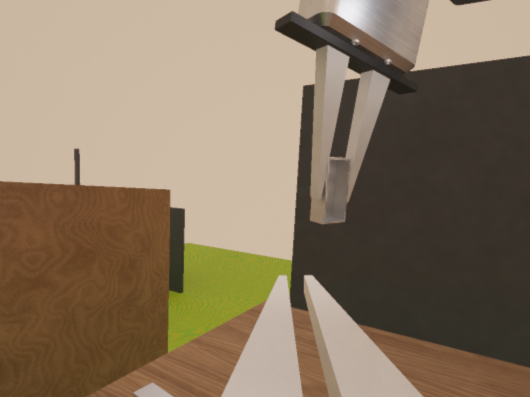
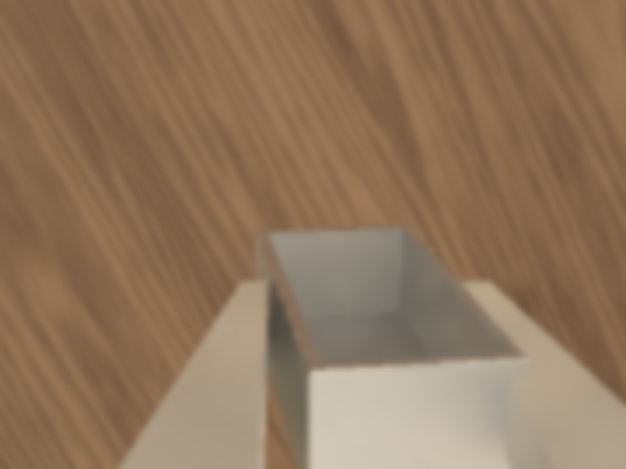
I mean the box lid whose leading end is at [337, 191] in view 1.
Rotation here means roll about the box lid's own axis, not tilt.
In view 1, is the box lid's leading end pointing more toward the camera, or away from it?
toward

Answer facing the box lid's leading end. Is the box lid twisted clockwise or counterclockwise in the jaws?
counterclockwise

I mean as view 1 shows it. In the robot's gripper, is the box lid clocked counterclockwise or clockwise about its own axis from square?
counterclockwise
